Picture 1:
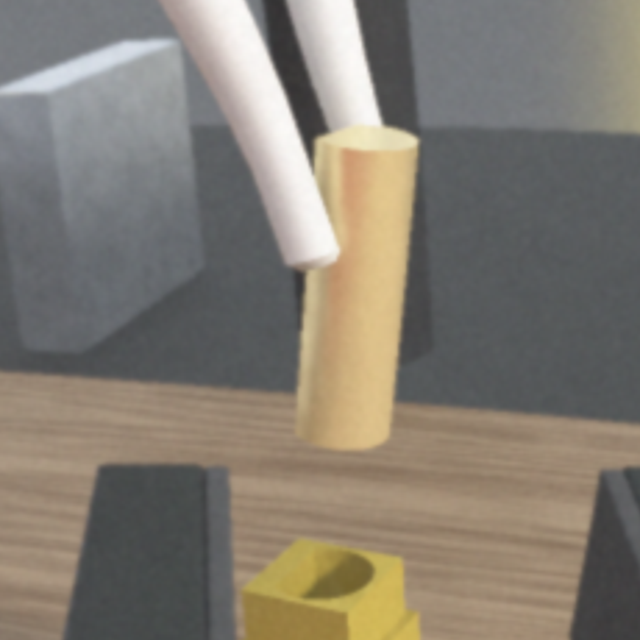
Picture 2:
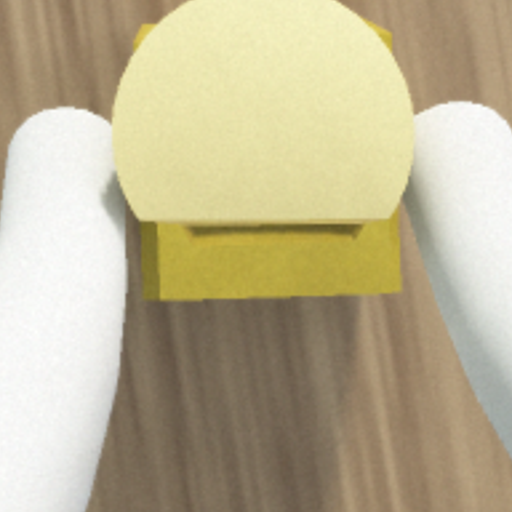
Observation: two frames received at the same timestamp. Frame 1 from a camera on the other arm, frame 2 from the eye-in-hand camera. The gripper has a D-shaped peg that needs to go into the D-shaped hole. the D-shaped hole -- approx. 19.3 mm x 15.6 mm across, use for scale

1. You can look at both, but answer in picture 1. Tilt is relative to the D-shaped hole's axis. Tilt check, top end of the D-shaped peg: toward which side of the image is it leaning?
Right
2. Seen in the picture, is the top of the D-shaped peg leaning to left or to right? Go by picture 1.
right
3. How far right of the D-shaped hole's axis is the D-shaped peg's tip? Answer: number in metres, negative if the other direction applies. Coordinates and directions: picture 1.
0.0049
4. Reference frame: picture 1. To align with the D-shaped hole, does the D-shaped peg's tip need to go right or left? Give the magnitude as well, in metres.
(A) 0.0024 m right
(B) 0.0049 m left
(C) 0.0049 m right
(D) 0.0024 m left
B
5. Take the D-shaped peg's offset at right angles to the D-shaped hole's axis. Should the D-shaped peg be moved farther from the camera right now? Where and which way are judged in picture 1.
Yes
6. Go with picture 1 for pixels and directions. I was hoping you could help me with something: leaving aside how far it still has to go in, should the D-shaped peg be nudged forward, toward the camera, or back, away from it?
back
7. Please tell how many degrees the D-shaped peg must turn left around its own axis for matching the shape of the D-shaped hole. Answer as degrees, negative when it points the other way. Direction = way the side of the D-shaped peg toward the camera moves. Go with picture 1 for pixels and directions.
-1
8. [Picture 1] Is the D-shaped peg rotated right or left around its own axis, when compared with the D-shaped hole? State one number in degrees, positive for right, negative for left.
-1
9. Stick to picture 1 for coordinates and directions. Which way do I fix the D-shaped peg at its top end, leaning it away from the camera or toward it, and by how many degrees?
Away from the camera, 2°
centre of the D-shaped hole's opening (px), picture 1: (322, 573)
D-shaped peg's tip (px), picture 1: (339, 428)
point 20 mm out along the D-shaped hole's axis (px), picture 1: (315, 475)
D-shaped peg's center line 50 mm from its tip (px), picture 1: (363, 149)
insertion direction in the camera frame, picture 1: [0.11, 0.89, 0.45]
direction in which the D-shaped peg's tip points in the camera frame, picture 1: [-0.04, 0.87, 0.50]
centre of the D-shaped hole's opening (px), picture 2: (271, 181)
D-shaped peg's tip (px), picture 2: (269, 163)
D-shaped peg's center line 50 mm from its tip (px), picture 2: (262, 134)
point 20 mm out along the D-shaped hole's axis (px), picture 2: (280, 209)
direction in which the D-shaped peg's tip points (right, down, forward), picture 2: [0.08, 0.15, 0.99]
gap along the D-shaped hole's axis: 0.0294 m
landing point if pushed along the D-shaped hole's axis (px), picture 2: (258, 128)
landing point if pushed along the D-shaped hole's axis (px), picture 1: (349, 576)
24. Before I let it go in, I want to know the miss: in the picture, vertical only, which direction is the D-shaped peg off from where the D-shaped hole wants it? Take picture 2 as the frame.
Up
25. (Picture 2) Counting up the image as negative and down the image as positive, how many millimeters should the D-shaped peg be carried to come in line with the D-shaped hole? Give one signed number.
+5.0 mm
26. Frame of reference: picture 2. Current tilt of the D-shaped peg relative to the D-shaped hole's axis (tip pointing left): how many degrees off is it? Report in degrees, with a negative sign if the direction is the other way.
-2
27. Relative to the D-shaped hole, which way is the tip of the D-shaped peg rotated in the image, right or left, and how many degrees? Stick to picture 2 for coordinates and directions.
Right, 2 degrees
